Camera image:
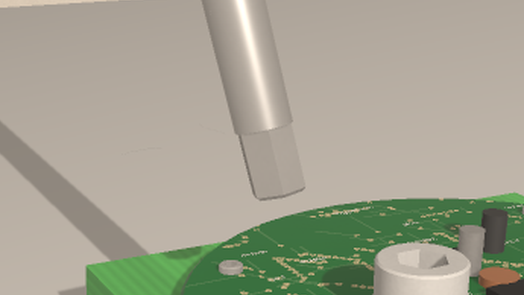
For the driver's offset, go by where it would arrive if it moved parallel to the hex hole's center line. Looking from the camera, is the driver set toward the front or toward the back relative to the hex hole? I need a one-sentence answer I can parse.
It is set toward the front.

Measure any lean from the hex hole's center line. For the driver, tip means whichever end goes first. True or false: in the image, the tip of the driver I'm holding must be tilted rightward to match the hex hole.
False

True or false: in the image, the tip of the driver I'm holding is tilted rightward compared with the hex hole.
True

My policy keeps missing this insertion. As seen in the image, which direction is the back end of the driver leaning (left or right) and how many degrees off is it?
Left, 13.4 degrees

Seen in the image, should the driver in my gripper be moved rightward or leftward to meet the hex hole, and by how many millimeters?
Rightward, 22.7 mm

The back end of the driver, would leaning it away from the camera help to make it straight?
No
